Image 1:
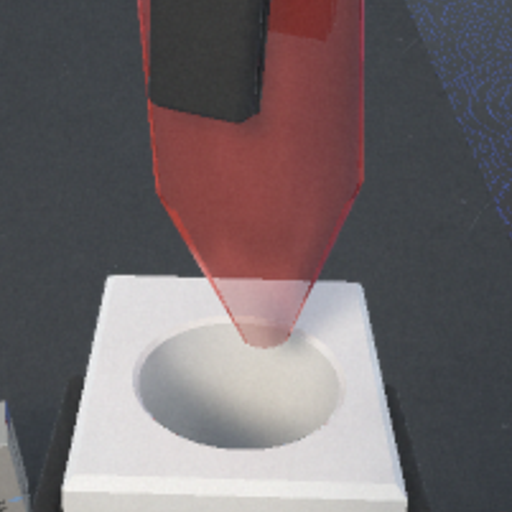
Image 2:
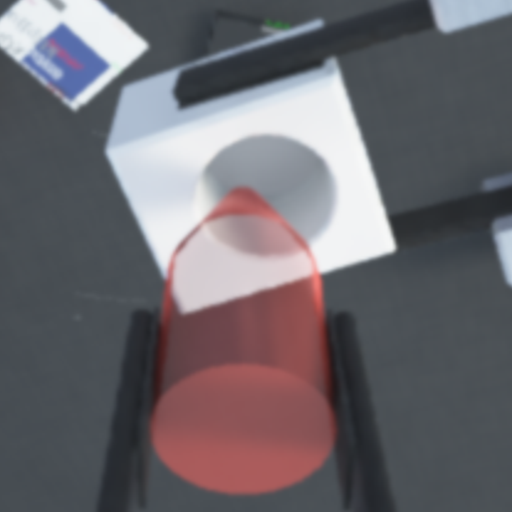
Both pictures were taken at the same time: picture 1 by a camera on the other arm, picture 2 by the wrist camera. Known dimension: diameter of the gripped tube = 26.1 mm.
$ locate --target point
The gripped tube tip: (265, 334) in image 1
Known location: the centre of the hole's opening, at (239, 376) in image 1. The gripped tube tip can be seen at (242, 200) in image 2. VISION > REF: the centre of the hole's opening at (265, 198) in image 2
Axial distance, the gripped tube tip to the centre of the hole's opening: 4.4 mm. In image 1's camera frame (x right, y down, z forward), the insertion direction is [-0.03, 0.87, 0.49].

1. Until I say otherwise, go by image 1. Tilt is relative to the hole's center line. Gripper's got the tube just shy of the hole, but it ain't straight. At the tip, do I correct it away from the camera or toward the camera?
Away
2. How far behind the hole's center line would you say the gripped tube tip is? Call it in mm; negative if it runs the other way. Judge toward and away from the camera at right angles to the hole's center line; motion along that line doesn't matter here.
+4
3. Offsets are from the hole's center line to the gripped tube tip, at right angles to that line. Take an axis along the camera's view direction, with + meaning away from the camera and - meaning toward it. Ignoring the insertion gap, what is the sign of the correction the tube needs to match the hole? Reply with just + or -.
-
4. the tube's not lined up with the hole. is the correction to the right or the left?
to the left
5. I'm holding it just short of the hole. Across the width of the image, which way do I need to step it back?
To the left.
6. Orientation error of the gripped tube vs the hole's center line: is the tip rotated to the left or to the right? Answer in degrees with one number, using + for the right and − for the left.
+5
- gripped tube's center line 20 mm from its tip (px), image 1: (259, 204)
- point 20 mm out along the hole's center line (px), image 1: (245, 250)
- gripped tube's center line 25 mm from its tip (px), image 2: (242, 282)
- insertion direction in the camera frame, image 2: [0.00, -0.45, 0.90]
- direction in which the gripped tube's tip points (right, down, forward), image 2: [0.01, -0.53, 0.85]
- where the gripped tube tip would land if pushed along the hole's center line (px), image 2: (242, 189)
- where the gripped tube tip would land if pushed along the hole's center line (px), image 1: (264, 360)
